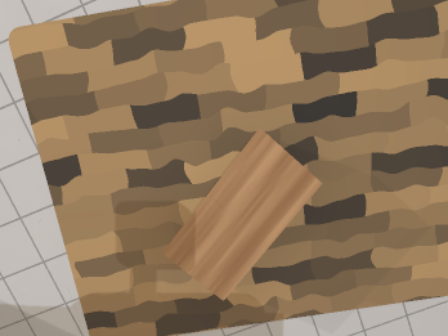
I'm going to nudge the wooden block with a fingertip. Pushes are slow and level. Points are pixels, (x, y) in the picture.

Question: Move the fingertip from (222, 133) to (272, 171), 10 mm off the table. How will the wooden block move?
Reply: It slides, and turns clockwise by about 25° (seen from above).
